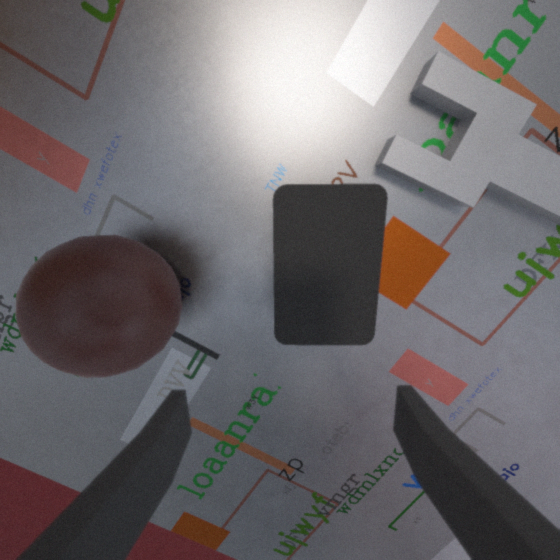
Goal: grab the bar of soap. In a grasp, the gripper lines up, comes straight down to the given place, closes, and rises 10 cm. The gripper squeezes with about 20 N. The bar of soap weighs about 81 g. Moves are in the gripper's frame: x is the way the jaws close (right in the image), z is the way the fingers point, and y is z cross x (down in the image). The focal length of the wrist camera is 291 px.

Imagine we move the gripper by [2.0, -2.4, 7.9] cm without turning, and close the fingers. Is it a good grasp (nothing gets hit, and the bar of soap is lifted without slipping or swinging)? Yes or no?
Yes

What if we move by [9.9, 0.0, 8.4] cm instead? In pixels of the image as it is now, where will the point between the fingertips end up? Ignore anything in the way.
[463, 301]

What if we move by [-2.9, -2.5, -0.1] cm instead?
[182, 337]

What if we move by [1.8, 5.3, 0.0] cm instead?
[346, 537]

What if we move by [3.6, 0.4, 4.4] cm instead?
[371, 346]

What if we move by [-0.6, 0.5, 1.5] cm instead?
[274, 393]

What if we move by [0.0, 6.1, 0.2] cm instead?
[294, 546]

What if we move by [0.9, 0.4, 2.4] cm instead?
[312, 372]

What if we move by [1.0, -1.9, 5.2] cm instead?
[309, 291]
